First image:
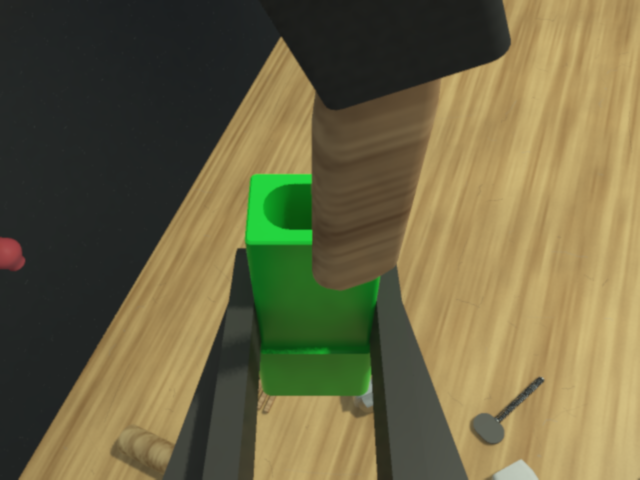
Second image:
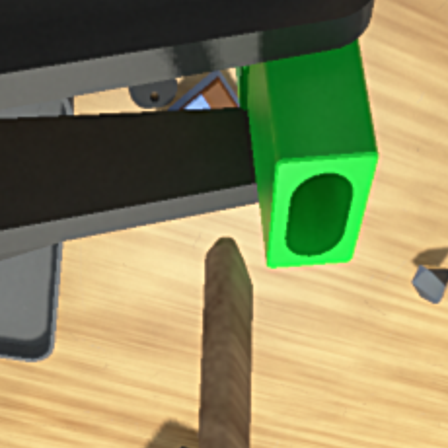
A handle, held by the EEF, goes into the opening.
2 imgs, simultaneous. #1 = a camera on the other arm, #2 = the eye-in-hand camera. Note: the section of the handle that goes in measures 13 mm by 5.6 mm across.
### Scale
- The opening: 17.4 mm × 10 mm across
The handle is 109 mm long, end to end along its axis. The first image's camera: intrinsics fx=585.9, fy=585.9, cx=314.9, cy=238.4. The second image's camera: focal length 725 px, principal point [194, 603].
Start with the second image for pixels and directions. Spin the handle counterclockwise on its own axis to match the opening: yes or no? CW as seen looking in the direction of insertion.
No

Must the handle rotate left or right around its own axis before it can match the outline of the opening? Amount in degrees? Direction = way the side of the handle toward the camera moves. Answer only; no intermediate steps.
Right, 20 deg

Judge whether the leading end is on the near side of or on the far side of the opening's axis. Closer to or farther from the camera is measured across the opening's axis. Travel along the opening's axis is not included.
Far side

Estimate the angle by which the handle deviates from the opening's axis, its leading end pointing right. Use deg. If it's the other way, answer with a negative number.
6

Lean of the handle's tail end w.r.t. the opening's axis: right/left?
Left
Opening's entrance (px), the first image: [315, 206]
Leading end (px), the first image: [354, 275]
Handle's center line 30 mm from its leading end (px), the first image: [370, 148]
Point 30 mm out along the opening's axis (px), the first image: [315, 51]
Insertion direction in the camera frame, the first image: [0.00, 0.60, 0.80]
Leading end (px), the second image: [230, 252]
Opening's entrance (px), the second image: [318, 217]
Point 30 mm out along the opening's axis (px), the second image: [341, 382]
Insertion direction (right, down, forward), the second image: [-0.07, -0.96, 0.26]
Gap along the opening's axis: 0.4 mm
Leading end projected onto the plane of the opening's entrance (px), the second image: [230, 250]
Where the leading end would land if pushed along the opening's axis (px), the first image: [353, 277]

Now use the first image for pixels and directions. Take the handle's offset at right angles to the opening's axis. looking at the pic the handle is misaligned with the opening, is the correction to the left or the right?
to the left

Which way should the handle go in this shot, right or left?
It should go left.

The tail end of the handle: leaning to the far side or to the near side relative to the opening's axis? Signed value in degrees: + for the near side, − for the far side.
6
